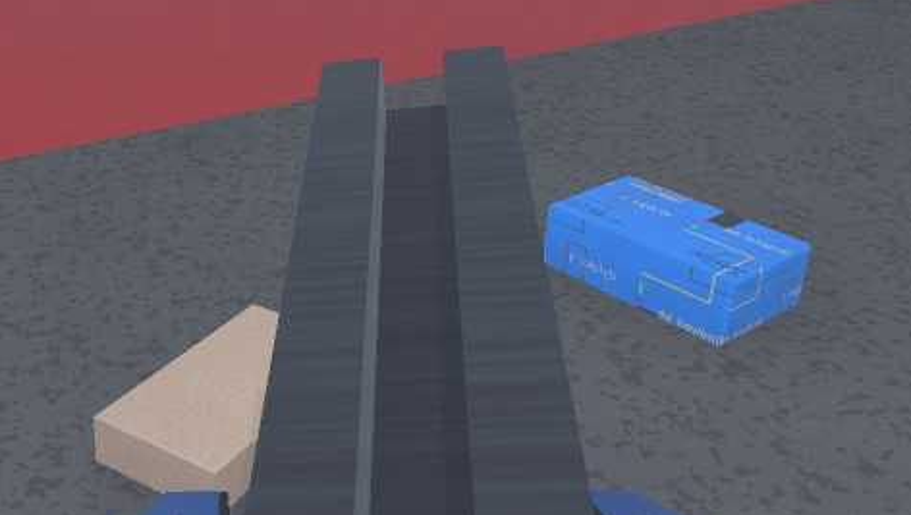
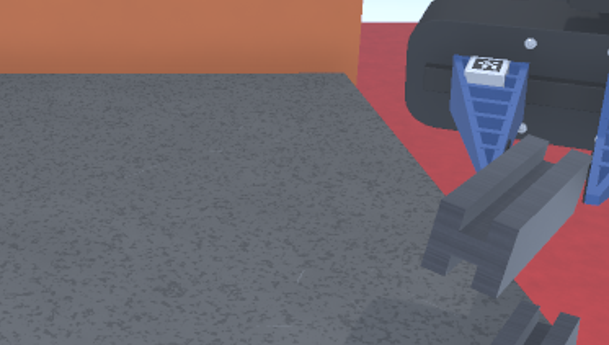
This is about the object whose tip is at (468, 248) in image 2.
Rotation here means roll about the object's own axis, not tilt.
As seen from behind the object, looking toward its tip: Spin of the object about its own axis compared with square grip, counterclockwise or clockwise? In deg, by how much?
Counterclockwise, 10°
